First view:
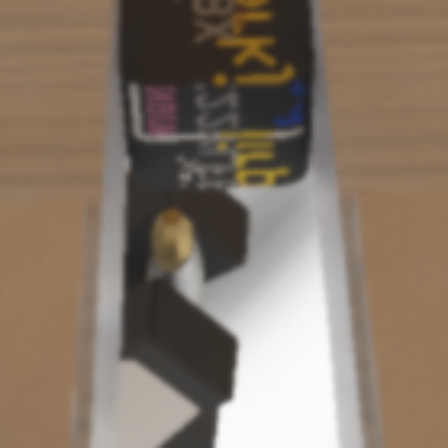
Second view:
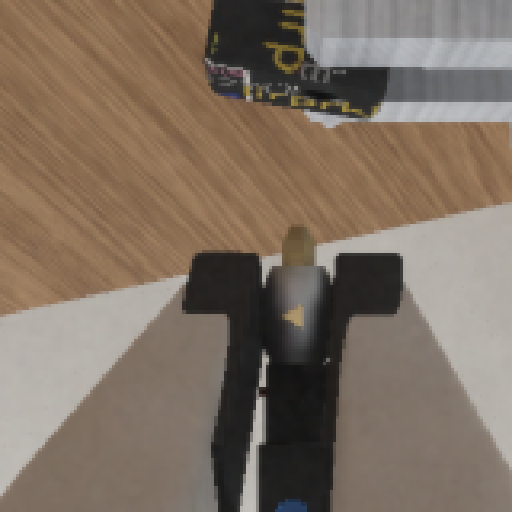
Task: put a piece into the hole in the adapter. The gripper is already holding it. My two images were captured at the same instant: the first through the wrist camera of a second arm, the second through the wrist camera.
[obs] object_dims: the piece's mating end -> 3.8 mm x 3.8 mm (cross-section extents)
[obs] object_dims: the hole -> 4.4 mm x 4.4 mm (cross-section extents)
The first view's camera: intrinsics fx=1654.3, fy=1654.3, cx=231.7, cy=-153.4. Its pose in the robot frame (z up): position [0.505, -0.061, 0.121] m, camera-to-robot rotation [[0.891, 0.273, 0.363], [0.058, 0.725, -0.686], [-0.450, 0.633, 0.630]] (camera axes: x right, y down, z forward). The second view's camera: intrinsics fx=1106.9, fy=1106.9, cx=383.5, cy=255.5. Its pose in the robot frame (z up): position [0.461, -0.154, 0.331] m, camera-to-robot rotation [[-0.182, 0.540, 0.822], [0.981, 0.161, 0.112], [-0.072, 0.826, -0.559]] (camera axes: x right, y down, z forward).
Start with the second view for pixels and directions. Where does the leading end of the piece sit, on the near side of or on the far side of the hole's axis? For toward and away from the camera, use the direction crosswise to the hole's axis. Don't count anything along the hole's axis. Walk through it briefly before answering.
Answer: The second view: tip at (298, 227), hole at (319, 96)
The first view: tip at (171, 217), hole at (206, 120)
Let g be the gap along the axis, d the offset away from the second view's camera, and s the offset to the right in the second view
s ≈ 0.0 mm
In the second view it looks 15.9 mm out along the axis: 0.97 g + 0.25 d = 15.9
In the first view it looks -3.9 mm across the axis (right is positive): 1.0 d - 0.01 s = -3.9
Solving: g = 17.4 mm, d = -3.9 mm
Final answer: Near side

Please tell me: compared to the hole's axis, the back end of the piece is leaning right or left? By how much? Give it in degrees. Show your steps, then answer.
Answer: Tip at (298, 227)
30 mm back along its center line: (296, 480)
If it were straight, that would be at (258, 477)
The difference has a component of 37.6 px right
At about 8.52 px/mm, that's 37.6 / 8.52 = 4.4 mm
Its back end leans asin(4.4 / 30) = 8° that way, so its tip points left
Final answer: Right, 8°

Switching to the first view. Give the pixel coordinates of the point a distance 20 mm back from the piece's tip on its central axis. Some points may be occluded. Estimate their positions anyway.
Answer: (178, 335)

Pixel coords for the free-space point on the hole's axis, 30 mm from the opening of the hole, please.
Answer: (211, 277)

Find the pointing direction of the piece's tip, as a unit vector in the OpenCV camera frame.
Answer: [-0.02, -0.79, -0.62]

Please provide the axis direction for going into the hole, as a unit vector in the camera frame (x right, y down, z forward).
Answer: [-0.01, -0.69, -0.73]

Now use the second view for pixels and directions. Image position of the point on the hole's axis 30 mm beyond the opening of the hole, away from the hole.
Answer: (281, 331)

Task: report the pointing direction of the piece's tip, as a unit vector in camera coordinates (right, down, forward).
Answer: [0.00, -0.99, 0.10]

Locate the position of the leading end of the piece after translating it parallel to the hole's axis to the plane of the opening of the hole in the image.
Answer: (321, 88)

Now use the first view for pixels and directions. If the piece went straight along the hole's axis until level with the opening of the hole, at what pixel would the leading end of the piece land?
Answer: (165, 121)
